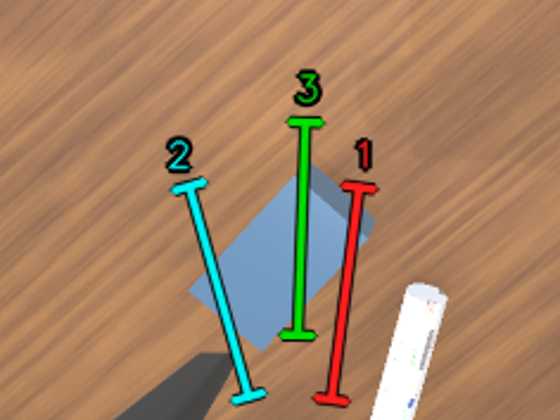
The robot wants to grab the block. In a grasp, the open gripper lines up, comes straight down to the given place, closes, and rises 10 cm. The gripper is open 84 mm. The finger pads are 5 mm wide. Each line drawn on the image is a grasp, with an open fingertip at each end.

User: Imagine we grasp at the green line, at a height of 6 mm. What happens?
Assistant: It's held firmly, and lifts cleanly.
